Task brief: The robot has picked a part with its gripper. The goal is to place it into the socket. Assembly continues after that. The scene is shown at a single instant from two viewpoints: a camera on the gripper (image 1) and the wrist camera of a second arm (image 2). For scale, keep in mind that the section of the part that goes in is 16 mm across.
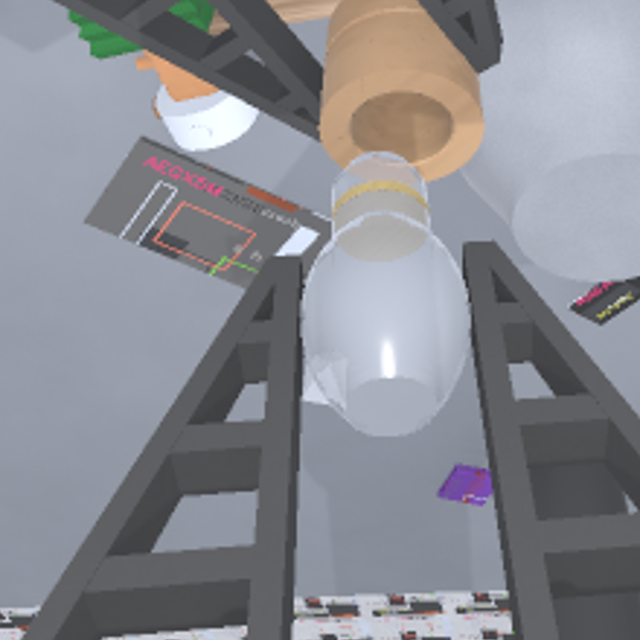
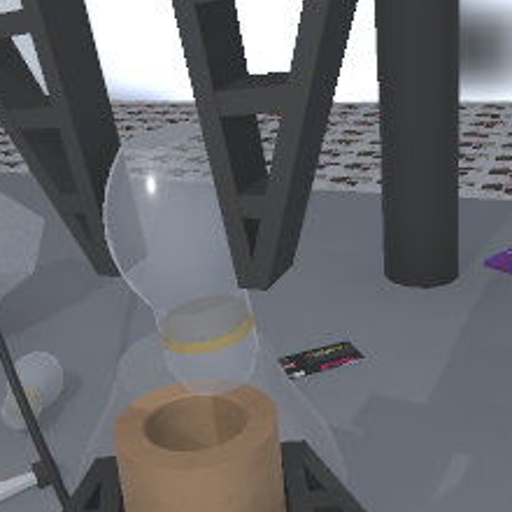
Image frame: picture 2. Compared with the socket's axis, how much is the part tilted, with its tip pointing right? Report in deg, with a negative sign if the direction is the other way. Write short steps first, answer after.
Tip at (218, 375)
30 mm back along its center line: (180, 217)
If it were straight, that would be at (199, 210)
The difference has a component of 20.6 px left
At about 6.14 px/mm, that's 20.6 / 6.14 = 3.4 mm
Its tail end leans asin(3.4 / 30) = 7° that way, so its tip points right
=> +7
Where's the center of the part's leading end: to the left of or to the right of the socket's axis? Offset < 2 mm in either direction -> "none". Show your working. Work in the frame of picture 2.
Tip at (218, 375), socket at (195, 419)
Gap along the axis ≈ 8.3 mm
Pushed straight in, it lands at (223, 416)
Its miss has a component of 28.2 px right
Scale that way ≈ 5.63 px/mm
Offset = 28.2 / 5.63 = 5.0 mm
=> Right
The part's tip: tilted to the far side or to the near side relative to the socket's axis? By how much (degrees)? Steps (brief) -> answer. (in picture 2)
If it were straight, the part would be seen about 62° from end-on
It's seen about 59° from end-on
Its tail end leans 62 - 59 = 3° to the near side, so its tip points to the far side
=> Far side, 3 degrees
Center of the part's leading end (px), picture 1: (378, 177)
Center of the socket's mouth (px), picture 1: (401, 130)
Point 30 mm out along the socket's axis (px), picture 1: (403, 275)
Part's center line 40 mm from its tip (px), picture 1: (389, 382)
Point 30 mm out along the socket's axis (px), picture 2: (175, 261)
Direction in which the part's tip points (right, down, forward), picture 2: [0.21, 0.92, 0.33]
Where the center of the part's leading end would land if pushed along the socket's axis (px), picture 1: (379, 142)
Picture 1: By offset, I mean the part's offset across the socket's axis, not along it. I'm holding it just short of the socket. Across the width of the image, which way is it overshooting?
To the left.
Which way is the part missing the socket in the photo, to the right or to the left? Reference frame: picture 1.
It's missing it to the left.
